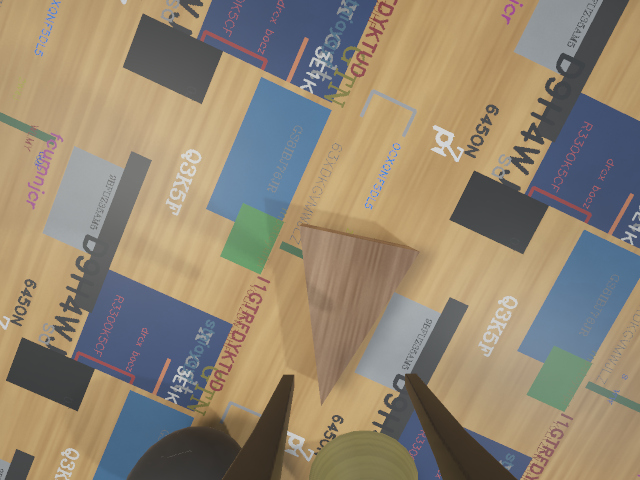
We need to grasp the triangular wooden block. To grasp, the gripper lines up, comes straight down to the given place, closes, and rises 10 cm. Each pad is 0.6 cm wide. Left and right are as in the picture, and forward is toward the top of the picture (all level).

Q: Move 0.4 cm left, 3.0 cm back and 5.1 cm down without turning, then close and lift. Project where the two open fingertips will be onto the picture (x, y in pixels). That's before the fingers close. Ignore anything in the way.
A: (296, 383) and (376, 382)

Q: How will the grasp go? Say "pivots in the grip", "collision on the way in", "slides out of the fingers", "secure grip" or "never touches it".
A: secure grip
